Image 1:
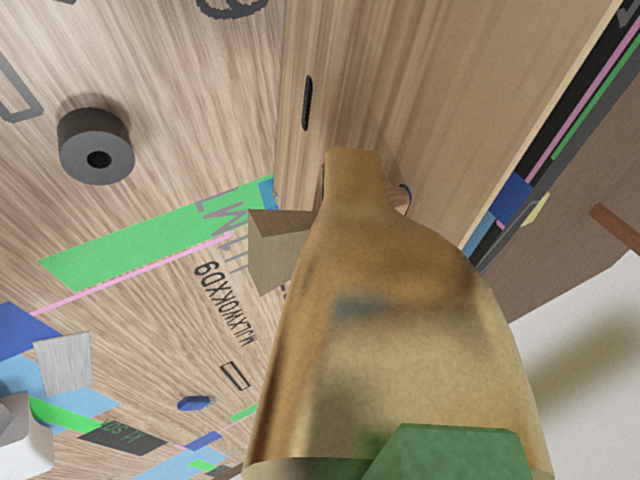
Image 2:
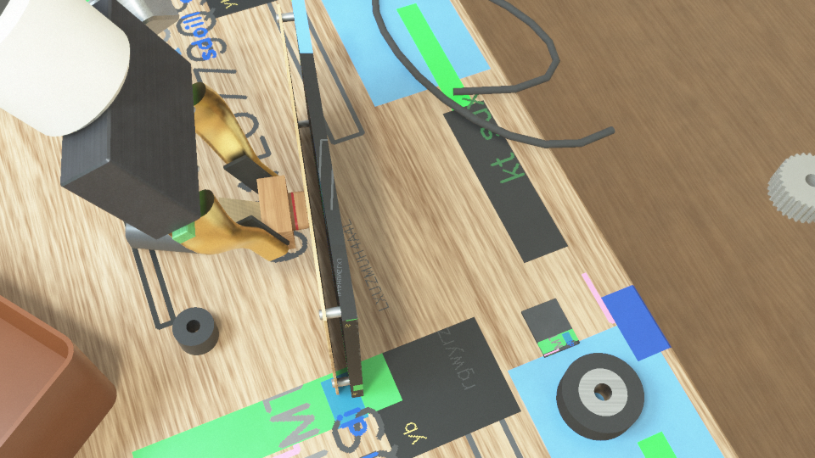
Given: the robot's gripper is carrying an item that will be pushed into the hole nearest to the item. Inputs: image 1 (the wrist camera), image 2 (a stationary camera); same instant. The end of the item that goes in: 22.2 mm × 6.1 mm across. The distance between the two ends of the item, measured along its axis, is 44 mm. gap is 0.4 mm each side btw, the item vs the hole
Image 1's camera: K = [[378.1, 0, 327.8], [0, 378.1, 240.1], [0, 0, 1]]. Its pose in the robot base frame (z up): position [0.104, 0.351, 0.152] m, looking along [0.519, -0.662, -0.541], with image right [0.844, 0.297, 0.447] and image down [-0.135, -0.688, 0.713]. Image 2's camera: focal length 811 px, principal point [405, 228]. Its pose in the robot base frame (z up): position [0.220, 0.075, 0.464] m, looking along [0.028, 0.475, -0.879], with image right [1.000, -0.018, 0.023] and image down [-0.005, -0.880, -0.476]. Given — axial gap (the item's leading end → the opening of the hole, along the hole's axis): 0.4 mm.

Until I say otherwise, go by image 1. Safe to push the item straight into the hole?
Yes. It's lined up and straight, so slide it straight in.
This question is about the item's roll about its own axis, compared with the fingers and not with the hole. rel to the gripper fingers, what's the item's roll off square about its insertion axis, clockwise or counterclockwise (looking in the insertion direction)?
clockwise
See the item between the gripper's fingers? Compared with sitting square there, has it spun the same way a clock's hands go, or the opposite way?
It has spun the same way as a clock's hands, by 4°.
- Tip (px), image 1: [395, 216]
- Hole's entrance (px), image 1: [395, 215]
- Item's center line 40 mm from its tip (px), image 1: [269, 251]
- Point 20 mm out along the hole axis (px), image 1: [337, 231]
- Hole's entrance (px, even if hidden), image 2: [307, 209]
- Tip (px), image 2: [306, 209]
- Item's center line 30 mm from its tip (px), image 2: [249, 217]
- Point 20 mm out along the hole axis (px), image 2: [269, 215]
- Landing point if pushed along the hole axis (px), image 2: [307, 209]
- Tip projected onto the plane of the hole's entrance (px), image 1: [396, 216]
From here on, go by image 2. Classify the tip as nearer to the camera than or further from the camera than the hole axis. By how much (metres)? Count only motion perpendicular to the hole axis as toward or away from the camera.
Nearer, 0.0003 m
